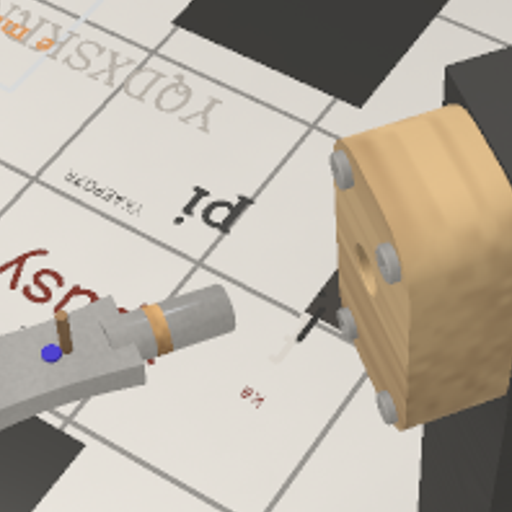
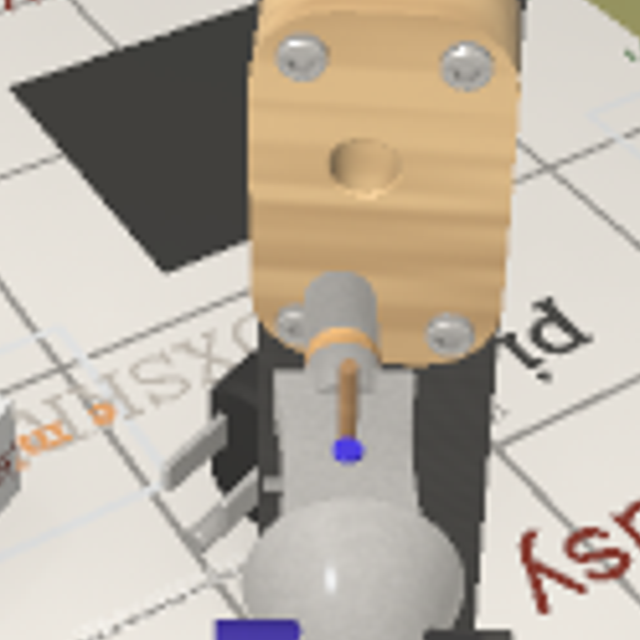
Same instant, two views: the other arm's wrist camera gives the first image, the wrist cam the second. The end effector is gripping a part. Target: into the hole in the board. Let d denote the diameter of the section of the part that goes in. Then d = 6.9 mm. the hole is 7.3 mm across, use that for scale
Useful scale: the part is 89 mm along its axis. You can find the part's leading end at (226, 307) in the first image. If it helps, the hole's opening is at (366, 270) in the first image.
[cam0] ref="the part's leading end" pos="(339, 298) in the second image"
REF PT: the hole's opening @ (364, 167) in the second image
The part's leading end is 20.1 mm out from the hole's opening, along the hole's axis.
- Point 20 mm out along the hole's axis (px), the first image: (230, 314)
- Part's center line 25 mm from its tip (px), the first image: (50, 364)
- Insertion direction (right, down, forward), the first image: [0.93, -0.33, 0.16]
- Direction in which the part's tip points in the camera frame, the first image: [0.89, -0.33, 0.31]
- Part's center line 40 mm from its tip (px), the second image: (353, 606)
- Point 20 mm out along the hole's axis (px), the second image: (354, 299)
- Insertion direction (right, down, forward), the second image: [0.12, -0.52, 0.85]
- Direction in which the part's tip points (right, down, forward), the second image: [0.03, -0.41, 0.91]
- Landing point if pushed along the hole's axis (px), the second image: (351, 166)
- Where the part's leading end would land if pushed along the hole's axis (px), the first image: (362, 262)
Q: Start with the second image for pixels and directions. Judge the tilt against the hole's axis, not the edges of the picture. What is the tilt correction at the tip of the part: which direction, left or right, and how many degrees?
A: Right, 5°
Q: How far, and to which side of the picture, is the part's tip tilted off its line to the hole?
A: 5° to the left
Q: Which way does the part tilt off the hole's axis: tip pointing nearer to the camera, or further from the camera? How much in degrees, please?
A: Further, 7°
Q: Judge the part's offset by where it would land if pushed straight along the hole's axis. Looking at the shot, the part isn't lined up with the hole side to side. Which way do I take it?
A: Right
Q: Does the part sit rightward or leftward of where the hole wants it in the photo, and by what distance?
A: Leftward, 1.4 mm
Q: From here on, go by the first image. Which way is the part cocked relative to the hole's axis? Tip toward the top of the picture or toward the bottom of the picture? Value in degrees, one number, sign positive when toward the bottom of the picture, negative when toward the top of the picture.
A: 0
